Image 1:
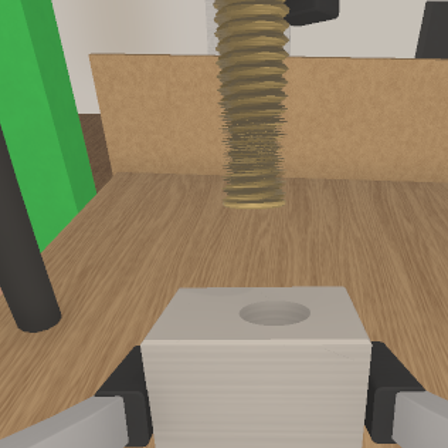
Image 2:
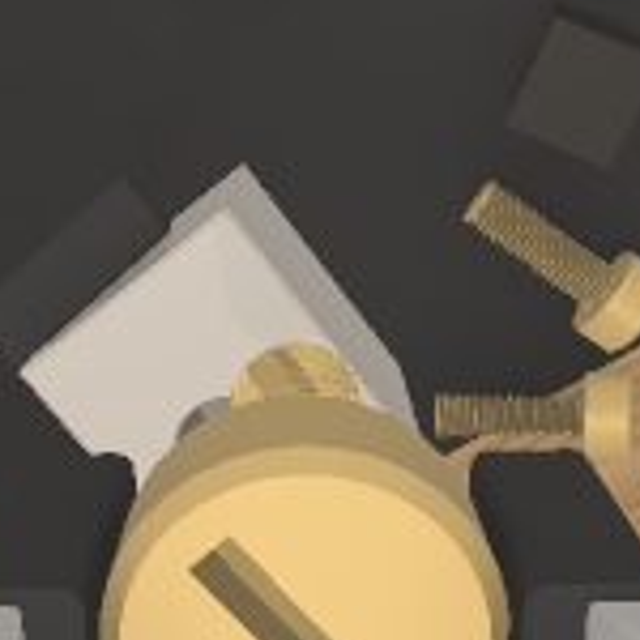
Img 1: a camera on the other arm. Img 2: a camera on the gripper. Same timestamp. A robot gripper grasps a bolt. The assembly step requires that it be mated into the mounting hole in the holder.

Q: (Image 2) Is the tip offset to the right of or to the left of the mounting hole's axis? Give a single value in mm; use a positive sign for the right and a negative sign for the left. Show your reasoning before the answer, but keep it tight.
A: Tip at (296, 404), mounting hole at (232, 452)
Gap along the axis ≈ 22.0 mm
Pushed straight in, it lands at (296, 361)
Its miss has a component of 55.4 px to the right
Scale that way ≈ 7.2 px/mm
Offset = 55.4 / 7.2 = 7.7 mm
Final answer: 7.7

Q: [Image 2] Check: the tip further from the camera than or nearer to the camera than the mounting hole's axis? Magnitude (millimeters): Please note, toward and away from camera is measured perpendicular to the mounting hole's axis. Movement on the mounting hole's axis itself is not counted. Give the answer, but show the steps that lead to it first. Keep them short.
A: Image 2: tip at (296, 404), mounting hole at (232, 452)
Image 1: tip at (254, 205), mounting hole at (274, 312)
Let g be the gap along the axis, d the offset away from image 2's camera, and s the offset to the right in image 2
s ≈ 7.7 mm
In image 2 it looks -7.0 mm out along the axis: 0.31 g + 0.95 d - 0.06 s = -7.0
In image 1 it looks 25.9 mm out along the axis: 0.94 g - 0.24 d + 0.25 s = 25.9
Solving: g = 21.9 mm, d = -14.0 mm
Final answer: 14.0 mm nearer

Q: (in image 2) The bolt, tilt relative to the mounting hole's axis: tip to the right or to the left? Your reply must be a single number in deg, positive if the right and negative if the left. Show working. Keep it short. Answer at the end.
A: Tip at (296, 404)
50 mm back along its center line: (302, 563)
If it were straight, that would be at (295, 563)
The difference has a component of 6.7 px to the right
At about 11.77 px/mm, that's 6.7 / 11.77 = 0.6 mm
Its tail end leans asin(0.6 / 50) = 1° that way, so its tip points to the left
Final answer: -1

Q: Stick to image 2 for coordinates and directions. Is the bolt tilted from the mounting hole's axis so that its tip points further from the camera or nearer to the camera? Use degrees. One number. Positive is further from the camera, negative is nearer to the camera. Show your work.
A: If it were straight, the bolt would be seen about 16° from end-on
It's seen about 16° from end-on
Its tail end leans 16 - 16 = 0°
Final answer: 0
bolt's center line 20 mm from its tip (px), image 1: (253, 112)
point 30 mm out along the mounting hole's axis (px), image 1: (274, 173)
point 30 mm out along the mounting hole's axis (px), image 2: (220, 529)
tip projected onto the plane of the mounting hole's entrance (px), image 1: (256, 292)
